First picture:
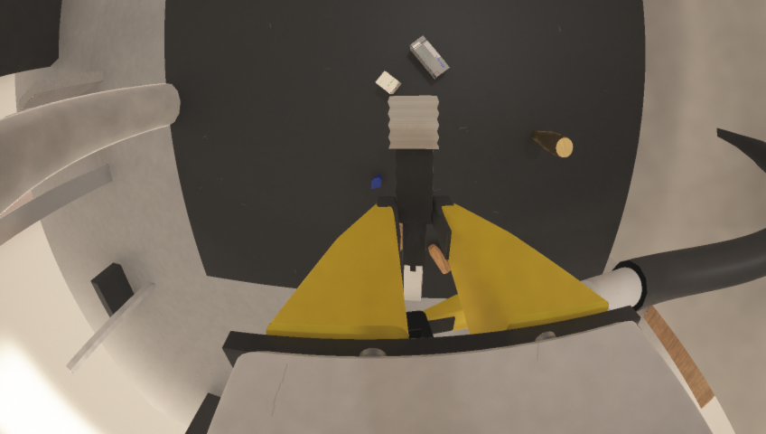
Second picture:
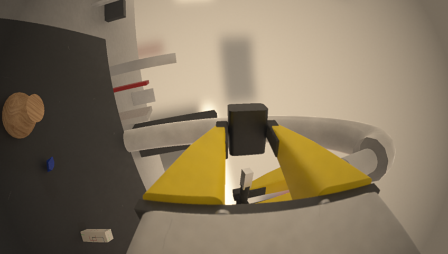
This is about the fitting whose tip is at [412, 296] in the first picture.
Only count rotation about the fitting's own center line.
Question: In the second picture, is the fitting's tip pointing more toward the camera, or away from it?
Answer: Toward
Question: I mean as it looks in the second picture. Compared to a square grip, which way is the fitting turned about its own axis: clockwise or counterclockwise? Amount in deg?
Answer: 10.4 deg counterclockwise
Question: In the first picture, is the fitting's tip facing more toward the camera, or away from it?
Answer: Away
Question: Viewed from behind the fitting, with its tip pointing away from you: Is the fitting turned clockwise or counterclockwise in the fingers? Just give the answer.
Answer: Clockwise
